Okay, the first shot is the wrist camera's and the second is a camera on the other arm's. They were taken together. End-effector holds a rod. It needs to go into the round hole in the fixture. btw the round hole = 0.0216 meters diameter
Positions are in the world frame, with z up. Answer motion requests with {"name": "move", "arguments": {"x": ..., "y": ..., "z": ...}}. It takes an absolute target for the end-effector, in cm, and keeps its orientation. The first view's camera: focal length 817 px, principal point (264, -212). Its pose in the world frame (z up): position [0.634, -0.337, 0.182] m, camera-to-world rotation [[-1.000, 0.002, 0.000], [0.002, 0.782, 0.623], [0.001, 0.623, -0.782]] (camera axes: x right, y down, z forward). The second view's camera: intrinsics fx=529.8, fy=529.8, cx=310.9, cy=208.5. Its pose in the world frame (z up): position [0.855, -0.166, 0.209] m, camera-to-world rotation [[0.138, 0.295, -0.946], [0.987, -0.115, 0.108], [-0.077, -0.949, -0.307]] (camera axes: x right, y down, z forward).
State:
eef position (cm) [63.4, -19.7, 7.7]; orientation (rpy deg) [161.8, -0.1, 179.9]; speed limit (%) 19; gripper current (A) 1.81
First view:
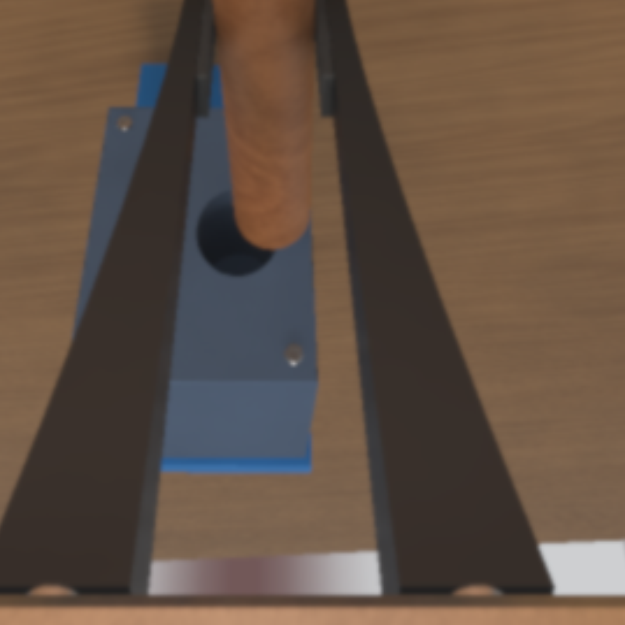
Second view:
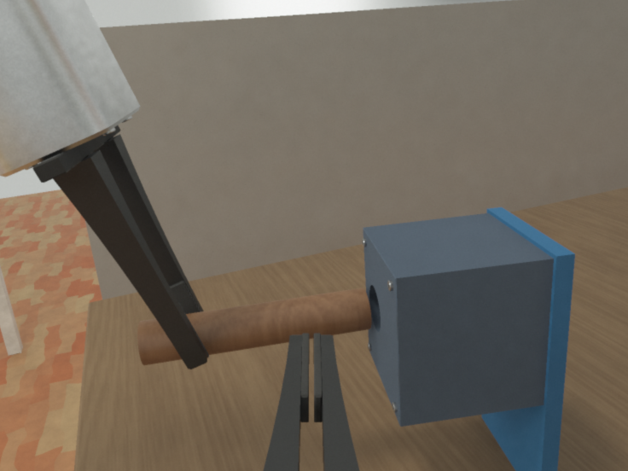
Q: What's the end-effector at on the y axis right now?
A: -19.7 cm

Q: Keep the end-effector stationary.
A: {"name": "move", "arguments": {"x": 63.4, "y": -19.7, "z": 7.7}}
